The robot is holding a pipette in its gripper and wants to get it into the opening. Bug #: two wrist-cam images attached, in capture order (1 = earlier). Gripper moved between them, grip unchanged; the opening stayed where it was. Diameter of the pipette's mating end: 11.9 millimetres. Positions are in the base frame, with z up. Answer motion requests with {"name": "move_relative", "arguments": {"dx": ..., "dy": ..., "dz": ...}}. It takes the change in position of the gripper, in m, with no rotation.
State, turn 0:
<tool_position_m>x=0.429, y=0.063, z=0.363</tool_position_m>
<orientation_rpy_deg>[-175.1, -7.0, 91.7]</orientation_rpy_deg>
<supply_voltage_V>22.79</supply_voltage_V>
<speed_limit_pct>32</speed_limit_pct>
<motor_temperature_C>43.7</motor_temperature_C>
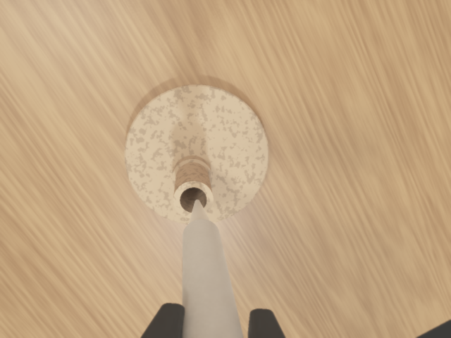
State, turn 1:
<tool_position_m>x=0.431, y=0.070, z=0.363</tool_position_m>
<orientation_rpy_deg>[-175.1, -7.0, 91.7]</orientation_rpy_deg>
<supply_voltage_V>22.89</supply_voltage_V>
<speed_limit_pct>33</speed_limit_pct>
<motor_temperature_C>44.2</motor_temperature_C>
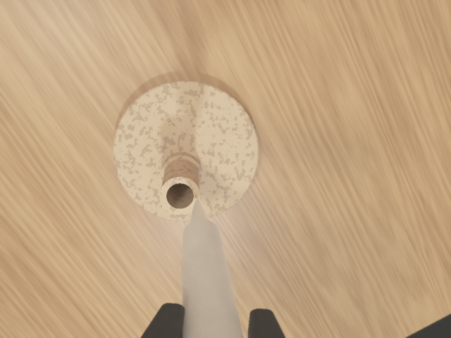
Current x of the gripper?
0.431
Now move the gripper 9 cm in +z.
{"name": "move_relative", "arguments": {"dx": 0.000, "dy": 0.000, "dz": 0.090}}
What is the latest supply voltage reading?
22.89 V
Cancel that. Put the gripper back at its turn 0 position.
{"name": "move_relative", "arguments": {"dx": -0.002, "dy": -0.007, "dz": 0.000}}
